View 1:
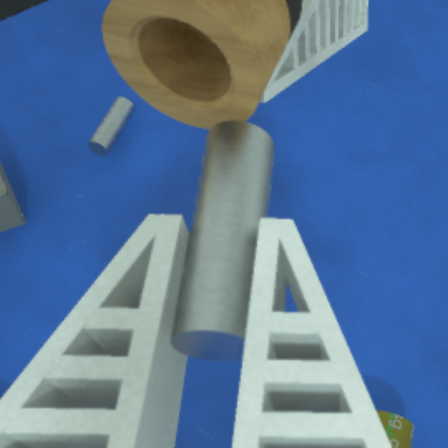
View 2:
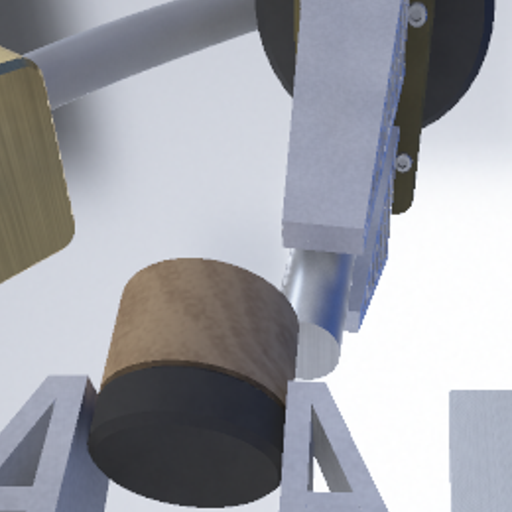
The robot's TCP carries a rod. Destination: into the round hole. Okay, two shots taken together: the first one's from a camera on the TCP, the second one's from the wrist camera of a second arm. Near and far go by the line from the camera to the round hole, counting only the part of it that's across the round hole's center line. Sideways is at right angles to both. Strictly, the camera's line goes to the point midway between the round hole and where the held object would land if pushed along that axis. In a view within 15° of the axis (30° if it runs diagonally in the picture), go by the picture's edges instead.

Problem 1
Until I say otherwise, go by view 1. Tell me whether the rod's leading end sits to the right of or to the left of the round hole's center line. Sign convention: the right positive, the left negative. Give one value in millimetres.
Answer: 13

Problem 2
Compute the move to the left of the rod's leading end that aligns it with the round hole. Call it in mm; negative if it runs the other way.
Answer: 13

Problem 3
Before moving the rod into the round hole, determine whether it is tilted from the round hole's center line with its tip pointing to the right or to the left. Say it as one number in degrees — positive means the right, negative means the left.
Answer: -12.9

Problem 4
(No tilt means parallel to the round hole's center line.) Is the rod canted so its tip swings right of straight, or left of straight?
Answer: Left

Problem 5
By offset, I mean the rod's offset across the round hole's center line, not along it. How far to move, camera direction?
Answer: 7 mm toward the camera.

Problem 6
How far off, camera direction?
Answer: 7 mm too far from the camera.

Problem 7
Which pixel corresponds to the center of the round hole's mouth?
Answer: [182, 66]

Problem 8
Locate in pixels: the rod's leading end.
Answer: [241, 144]

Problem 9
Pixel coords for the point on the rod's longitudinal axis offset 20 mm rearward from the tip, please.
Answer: [227, 243]

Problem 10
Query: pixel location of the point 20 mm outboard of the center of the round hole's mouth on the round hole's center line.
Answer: [126, 158]

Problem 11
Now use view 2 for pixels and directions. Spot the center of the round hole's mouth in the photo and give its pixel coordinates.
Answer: [212, 321]

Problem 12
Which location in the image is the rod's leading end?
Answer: [303, 351]

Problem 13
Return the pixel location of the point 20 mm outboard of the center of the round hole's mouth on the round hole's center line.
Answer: [227, 219]

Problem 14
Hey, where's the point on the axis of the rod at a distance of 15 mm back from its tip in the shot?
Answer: [315, 294]

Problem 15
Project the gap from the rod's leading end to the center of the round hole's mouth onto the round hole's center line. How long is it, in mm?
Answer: 2 mm

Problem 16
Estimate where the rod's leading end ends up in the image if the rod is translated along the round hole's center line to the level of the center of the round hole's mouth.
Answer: [302, 360]

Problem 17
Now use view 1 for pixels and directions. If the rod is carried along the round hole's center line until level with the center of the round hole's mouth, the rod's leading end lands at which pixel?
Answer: [244, 138]

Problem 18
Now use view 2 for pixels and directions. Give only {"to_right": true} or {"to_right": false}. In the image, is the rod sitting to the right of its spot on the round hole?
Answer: {"to_right": true}

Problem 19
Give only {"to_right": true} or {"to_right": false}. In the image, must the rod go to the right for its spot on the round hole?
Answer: {"to_right": false}

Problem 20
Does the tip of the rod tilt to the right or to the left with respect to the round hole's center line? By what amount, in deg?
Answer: 5.5 degrees left

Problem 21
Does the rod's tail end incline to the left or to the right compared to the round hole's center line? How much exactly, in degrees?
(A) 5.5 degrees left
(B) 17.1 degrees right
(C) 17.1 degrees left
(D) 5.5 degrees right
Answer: D
